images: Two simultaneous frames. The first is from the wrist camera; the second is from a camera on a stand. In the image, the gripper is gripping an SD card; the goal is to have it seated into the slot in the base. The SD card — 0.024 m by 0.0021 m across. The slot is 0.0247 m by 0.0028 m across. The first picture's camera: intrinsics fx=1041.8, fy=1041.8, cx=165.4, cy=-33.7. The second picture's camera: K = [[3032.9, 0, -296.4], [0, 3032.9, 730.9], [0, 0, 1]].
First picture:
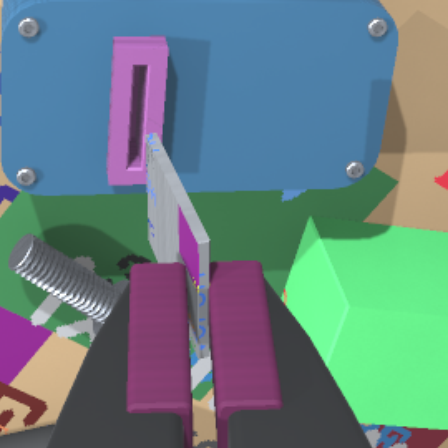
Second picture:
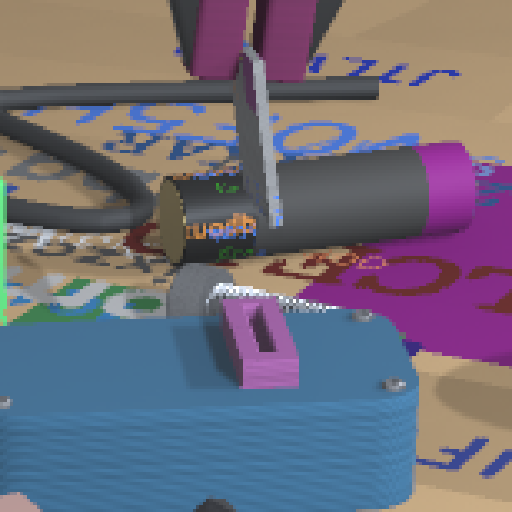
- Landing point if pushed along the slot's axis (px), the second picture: (259, 327)

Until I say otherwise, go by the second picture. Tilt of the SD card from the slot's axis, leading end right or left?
Right

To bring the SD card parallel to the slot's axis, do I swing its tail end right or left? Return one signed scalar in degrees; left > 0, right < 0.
-8
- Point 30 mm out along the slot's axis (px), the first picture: (155, 204)
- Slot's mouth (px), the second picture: (259, 327)
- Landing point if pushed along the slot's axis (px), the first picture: (138, 119)
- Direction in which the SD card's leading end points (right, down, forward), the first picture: [-0.27, -0.39, 0.88]
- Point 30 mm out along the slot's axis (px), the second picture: (264, 178)
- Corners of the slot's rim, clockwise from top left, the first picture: (134, 66), (148, 66), (141, 168), (128, 169)

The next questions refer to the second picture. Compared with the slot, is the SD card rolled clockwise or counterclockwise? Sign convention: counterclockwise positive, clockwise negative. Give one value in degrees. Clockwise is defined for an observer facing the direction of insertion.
5
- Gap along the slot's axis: 24.4 mm
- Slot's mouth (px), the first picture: (138, 118)
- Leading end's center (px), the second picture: (262, 207)
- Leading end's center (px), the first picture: (152, 187)
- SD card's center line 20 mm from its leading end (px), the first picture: (182, 254)
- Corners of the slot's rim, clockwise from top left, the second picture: (244, 305), (258, 304), (275, 351), (260, 352)

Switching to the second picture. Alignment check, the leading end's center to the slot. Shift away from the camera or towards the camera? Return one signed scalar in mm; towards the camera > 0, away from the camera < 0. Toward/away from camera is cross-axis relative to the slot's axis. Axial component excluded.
0.1
